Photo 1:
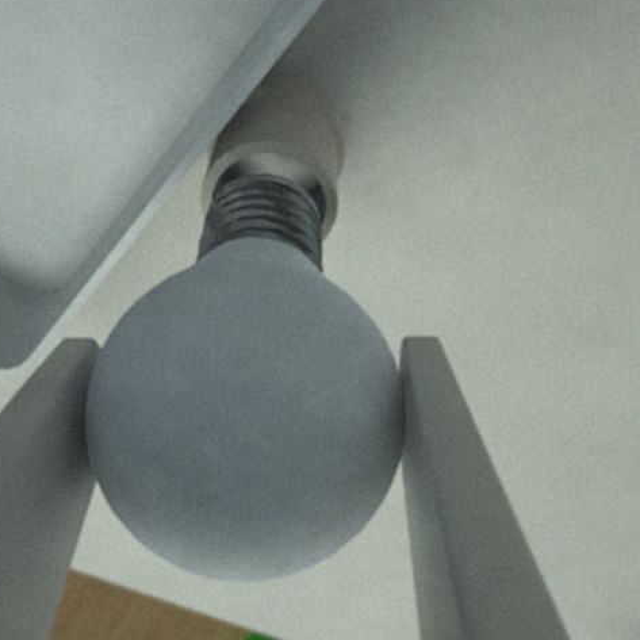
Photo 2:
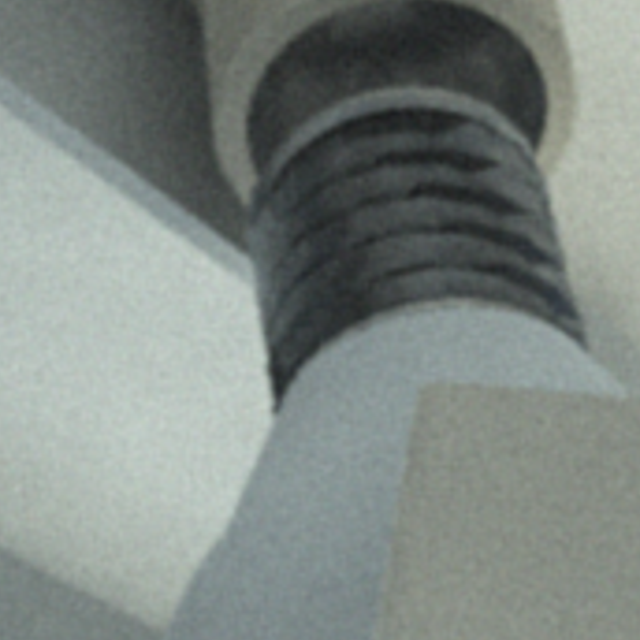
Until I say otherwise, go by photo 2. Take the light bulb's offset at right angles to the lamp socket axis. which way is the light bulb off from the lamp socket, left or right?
left
